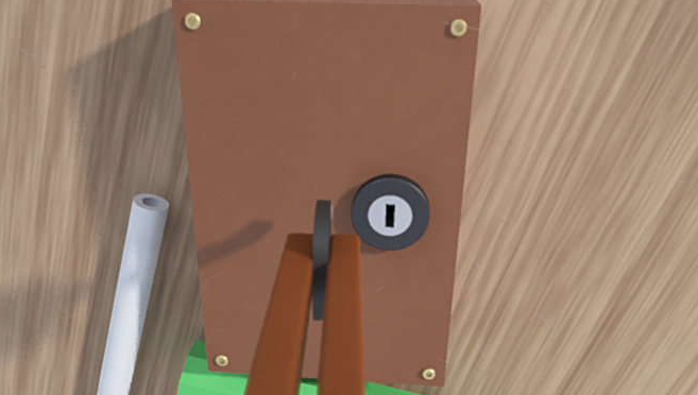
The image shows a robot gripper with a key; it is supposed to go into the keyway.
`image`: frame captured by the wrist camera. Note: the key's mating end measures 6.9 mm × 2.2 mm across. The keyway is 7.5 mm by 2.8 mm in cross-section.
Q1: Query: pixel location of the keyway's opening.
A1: [390, 215]
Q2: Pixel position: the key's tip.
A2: [328, 208]
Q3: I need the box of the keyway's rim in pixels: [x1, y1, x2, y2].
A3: [384, 203, 395, 227]
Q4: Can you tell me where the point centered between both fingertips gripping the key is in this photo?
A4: [323, 251]
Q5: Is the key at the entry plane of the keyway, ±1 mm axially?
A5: no
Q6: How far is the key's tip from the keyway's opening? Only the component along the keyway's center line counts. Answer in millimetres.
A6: 8.5 mm
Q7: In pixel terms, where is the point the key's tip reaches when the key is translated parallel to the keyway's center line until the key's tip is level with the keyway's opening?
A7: [331, 197]
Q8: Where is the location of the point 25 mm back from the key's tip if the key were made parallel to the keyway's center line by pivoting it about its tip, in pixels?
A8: [317, 248]
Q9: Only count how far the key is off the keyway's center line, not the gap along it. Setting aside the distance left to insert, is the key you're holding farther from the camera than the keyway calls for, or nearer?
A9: Nearer
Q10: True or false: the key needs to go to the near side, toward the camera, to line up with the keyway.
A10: False
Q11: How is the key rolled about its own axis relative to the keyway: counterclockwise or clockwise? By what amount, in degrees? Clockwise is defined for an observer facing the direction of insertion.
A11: 0 degrees
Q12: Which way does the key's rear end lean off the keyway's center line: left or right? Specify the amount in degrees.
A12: right, 4 degrees
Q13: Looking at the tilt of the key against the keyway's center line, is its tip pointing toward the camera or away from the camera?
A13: away
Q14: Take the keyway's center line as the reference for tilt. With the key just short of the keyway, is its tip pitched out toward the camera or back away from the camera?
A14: Back away from the camera
